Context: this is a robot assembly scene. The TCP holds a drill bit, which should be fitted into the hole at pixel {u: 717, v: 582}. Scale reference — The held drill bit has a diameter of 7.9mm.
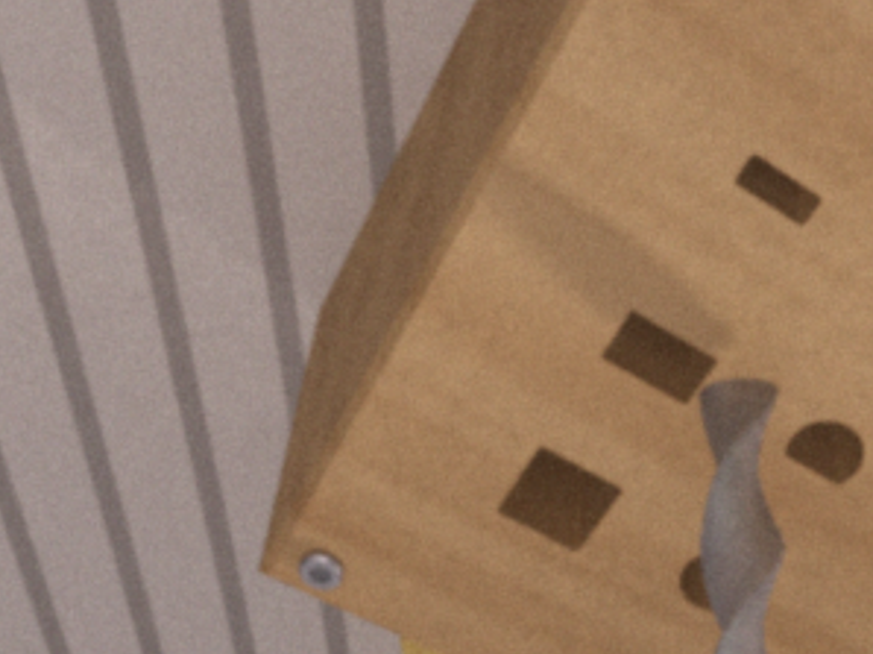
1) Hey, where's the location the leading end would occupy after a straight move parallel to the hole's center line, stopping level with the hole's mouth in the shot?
(738, 373)
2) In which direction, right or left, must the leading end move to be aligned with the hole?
Left
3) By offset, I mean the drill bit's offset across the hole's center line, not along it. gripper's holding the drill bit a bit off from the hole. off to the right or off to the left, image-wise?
to the right
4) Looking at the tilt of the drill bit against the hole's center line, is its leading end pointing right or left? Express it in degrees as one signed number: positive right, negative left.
0
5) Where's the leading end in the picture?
(738, 392)
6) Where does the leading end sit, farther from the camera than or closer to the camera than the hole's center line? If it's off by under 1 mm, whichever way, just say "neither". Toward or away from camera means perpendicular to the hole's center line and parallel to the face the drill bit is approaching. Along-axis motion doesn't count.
Closer
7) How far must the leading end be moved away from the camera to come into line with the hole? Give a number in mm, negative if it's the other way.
26.1
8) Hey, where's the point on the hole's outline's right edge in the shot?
(755, 581)
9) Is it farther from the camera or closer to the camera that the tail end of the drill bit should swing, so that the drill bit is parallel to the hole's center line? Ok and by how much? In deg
Closer, 9 degrees
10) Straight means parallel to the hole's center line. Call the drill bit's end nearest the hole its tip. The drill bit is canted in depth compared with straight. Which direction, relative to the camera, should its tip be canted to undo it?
Away from the camera
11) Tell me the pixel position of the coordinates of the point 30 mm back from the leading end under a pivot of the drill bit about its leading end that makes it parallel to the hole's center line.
(742, 601)
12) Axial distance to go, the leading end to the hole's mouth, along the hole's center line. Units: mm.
2.9 mm
